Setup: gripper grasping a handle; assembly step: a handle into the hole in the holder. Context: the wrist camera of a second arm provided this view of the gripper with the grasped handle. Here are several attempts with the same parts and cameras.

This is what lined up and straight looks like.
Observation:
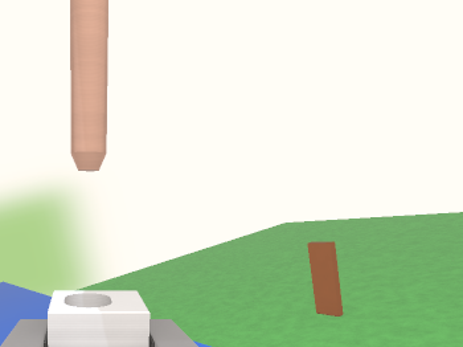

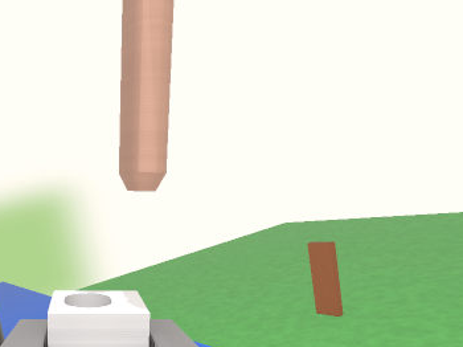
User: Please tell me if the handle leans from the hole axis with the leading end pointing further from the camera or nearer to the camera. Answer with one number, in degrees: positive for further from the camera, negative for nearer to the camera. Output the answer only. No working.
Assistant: 0
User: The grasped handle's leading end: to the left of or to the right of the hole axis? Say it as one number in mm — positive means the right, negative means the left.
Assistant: 13.3
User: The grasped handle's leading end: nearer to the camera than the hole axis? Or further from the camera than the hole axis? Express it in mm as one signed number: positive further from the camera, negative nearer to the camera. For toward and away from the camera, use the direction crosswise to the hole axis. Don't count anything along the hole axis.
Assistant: -9.2
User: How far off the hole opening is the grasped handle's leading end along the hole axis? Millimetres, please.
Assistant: 29.1 mm

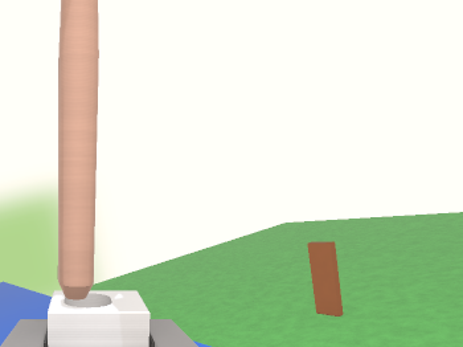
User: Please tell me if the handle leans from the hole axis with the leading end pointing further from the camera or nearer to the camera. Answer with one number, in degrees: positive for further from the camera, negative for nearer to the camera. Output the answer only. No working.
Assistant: 1
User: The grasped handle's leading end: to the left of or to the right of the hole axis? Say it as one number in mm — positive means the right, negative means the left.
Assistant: -3.4
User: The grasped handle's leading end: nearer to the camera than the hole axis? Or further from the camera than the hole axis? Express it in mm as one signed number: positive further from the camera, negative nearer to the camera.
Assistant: -4.5
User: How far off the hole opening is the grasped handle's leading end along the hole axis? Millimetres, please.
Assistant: 2.1 mm
